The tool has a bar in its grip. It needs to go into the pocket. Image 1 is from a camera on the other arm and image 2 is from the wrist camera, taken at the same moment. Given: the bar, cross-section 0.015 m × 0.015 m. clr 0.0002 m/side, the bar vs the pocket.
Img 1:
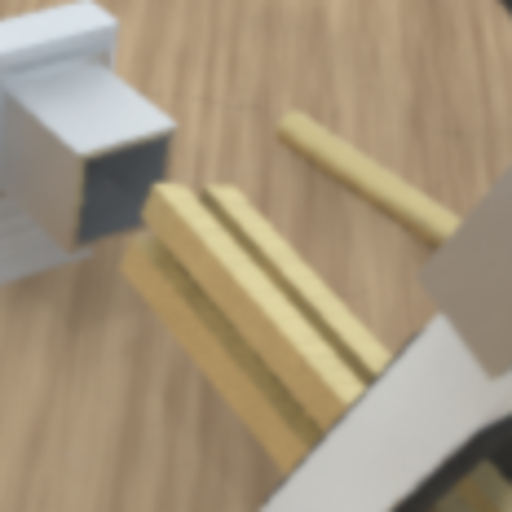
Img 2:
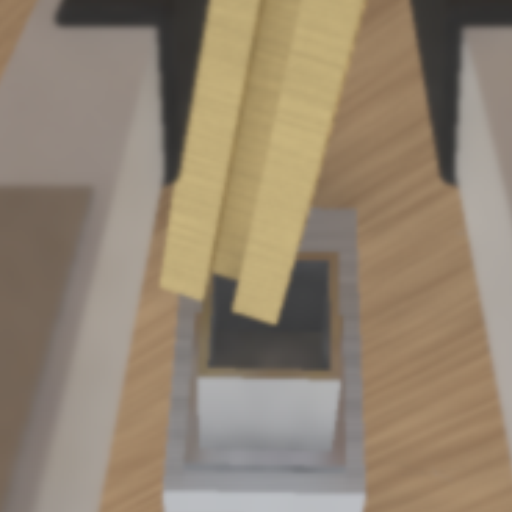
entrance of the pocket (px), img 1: [122, 190]
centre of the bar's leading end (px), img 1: [176, 227]
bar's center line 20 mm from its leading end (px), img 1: [242, 304]
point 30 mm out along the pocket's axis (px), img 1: [241, 294]
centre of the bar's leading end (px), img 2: [235, 255]
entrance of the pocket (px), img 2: [270, 312]
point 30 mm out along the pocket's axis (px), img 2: [277, 180]
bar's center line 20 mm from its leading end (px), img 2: [255, 160]
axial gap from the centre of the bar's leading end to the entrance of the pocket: 8.2 mm
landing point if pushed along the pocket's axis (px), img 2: [234, 288]
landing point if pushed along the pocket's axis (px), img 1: [145, 200]

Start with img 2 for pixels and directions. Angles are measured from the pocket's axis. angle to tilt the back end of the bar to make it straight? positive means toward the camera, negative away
+2°

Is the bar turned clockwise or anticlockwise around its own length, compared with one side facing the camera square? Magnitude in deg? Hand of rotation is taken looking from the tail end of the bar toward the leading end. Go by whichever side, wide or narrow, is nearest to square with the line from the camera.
clockwise, 6 deg

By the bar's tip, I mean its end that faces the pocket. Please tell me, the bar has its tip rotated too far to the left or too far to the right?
Too far to the left.

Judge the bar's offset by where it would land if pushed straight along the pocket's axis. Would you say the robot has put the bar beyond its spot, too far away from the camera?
Yes

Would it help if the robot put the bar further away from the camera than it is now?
No

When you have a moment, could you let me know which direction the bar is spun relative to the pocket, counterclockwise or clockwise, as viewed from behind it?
Clockwise

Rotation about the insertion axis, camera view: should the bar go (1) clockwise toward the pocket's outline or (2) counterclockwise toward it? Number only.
2

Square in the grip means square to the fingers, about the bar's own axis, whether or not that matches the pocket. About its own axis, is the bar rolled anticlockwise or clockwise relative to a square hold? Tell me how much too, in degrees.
clockwise, 14 deg

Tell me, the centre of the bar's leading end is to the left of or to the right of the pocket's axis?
left

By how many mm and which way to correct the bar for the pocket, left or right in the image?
4.8 mm right
